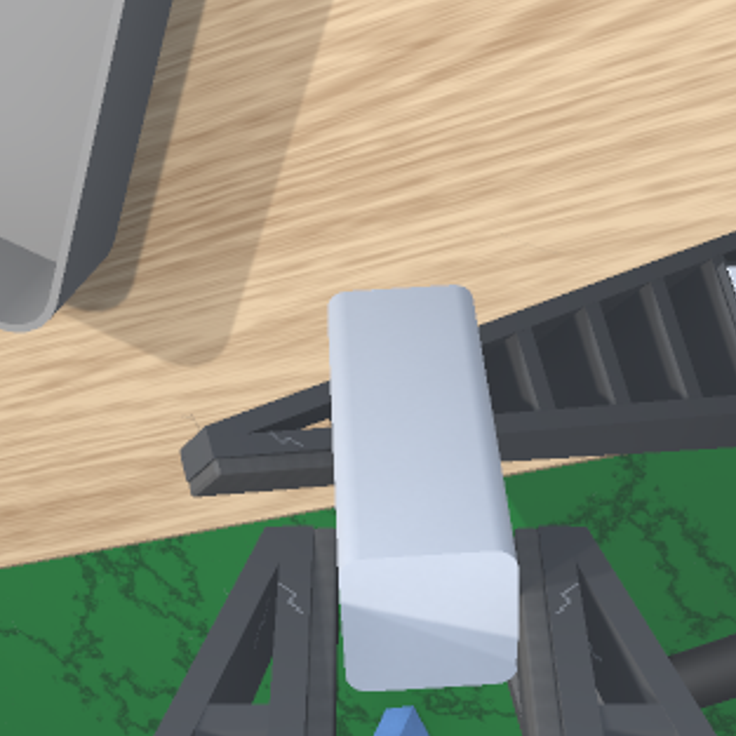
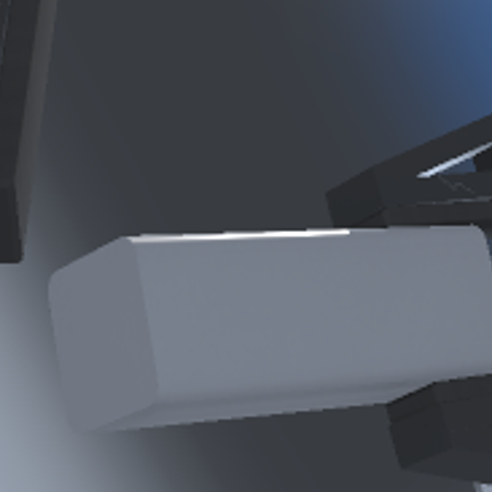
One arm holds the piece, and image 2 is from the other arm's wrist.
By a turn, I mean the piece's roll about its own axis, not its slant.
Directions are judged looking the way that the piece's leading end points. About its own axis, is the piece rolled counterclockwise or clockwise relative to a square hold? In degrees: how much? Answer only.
Counterclockwise, 3°

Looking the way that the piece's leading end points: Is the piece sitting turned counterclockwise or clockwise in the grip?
Counterclockwise

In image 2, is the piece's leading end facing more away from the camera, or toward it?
Toward

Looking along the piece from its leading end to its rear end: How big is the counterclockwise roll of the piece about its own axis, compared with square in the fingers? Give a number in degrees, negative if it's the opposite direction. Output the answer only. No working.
-3
